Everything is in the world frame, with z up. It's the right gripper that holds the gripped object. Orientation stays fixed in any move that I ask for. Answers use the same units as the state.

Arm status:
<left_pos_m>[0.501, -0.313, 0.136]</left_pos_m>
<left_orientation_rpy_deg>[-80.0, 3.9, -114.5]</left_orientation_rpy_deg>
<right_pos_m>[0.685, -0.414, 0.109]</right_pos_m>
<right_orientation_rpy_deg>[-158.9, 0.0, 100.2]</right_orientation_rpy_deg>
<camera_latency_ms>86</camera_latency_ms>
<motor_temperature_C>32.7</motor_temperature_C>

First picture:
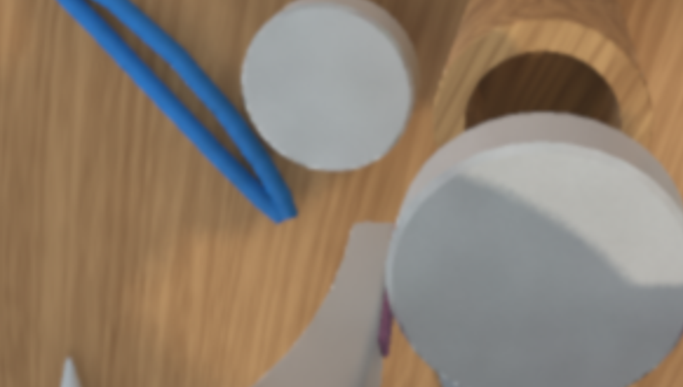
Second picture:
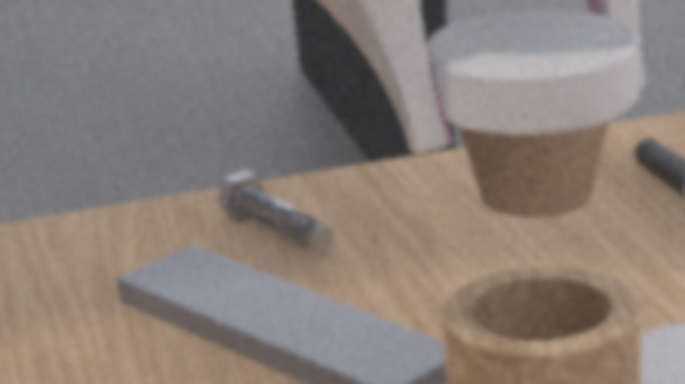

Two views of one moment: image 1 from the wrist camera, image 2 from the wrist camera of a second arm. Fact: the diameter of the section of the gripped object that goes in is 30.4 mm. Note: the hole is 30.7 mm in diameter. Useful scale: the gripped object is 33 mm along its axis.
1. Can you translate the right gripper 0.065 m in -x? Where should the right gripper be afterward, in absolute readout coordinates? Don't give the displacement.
[0.620, -0.414, 0.109]
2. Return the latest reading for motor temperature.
32.7 C
